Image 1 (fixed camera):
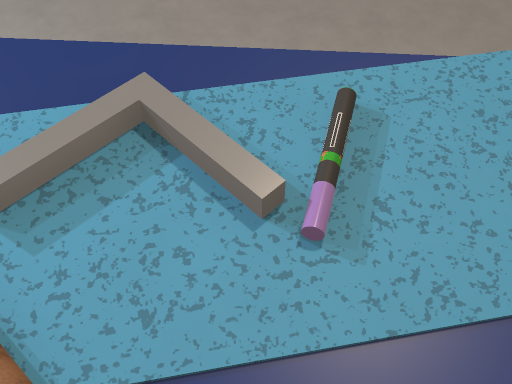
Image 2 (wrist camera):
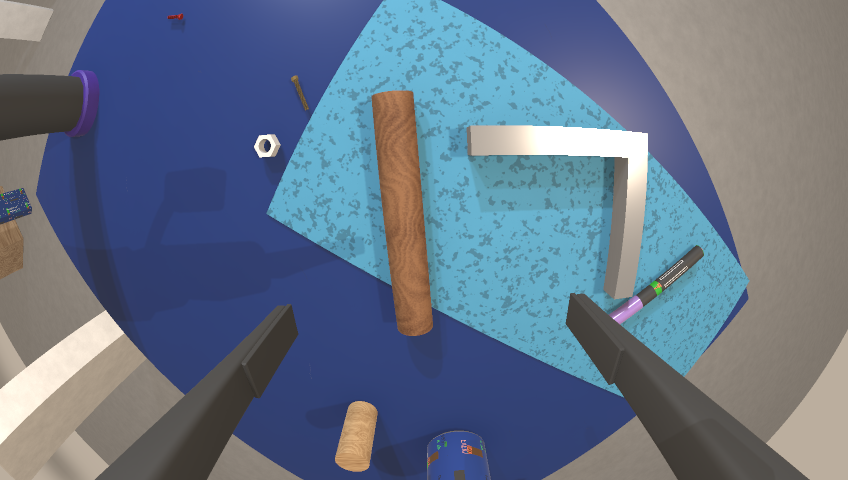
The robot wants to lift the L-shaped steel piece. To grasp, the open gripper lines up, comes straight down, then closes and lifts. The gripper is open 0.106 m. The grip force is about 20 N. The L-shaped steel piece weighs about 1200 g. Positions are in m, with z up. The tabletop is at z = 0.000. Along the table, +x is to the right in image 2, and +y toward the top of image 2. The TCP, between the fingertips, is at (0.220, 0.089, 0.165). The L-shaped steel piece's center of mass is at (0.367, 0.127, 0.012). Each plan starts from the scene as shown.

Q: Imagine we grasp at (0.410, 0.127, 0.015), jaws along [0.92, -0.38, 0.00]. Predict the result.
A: A finger hits the L-shaped steel piece on the way in.

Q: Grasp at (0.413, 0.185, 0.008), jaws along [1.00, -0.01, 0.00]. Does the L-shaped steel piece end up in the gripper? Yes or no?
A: No

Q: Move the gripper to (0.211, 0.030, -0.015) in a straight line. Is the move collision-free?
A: No
